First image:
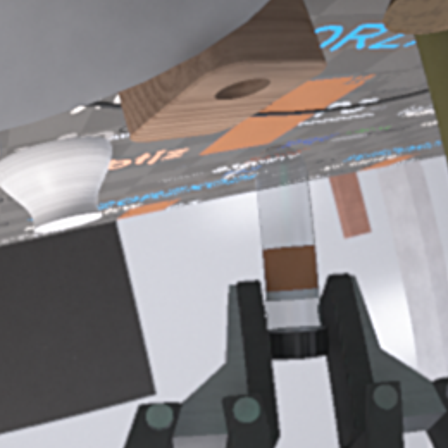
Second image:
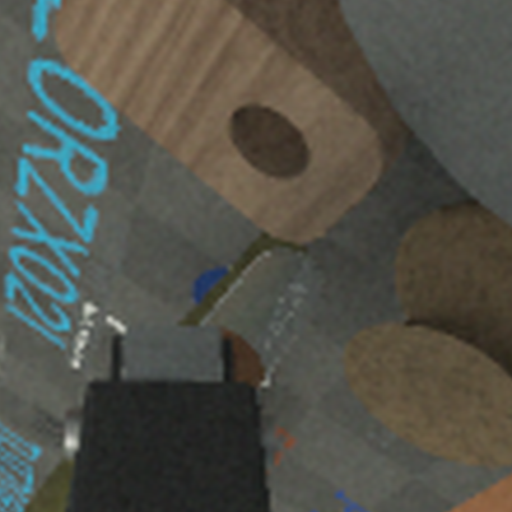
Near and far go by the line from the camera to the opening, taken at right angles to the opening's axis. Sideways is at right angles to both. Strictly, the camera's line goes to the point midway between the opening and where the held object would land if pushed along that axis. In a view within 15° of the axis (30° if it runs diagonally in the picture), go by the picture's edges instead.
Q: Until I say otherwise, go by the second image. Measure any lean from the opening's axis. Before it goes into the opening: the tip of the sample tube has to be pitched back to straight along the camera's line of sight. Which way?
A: Toward the lens

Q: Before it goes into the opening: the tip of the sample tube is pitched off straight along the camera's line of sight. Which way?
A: Away from the lens

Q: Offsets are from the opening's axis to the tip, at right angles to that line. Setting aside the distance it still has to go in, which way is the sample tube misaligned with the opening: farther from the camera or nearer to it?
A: Nearer

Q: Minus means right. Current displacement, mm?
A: -14.5 mm
